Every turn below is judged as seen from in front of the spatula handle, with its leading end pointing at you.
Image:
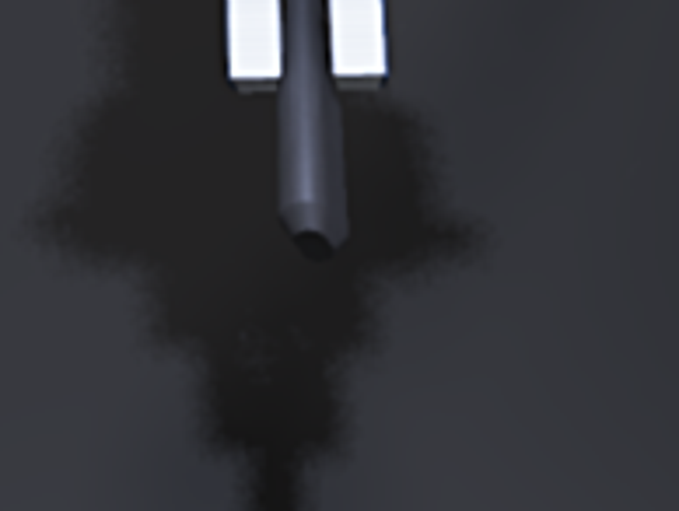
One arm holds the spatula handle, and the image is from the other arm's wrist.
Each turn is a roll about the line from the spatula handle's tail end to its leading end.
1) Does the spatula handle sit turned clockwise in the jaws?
no
